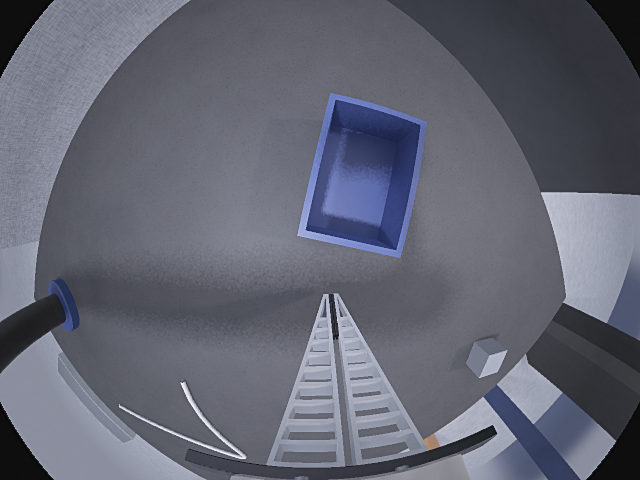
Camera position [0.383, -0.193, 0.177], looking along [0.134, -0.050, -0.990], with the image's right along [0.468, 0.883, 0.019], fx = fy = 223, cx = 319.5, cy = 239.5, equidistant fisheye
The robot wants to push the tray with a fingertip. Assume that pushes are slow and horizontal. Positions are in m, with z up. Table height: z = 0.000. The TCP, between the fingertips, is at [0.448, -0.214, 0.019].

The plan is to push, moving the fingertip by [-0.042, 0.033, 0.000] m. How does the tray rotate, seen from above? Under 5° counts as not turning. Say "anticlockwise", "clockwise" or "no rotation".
no rotation
